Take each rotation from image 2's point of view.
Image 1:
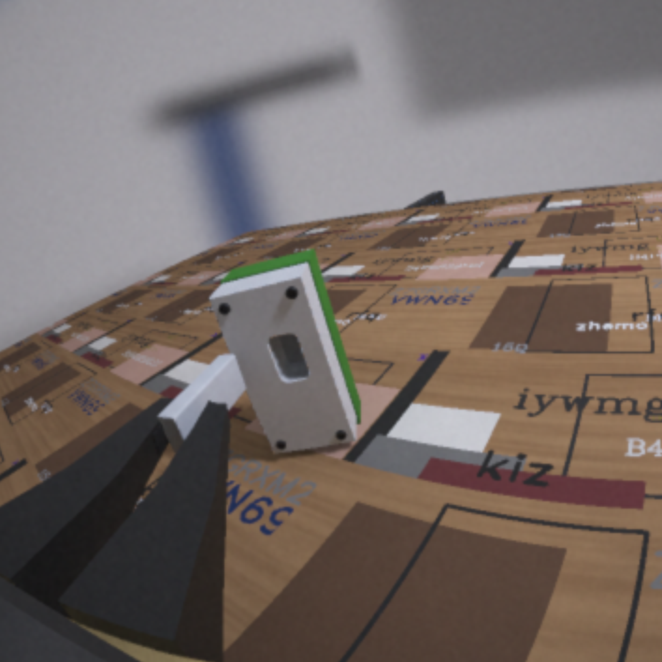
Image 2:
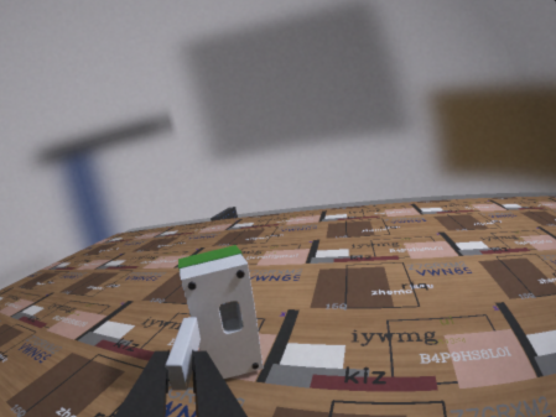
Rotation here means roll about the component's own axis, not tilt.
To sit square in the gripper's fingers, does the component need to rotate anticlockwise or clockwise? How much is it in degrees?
Clockwise, 10.4°

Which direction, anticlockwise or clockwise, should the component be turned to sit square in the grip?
Clockwise

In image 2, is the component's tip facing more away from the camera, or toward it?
Away
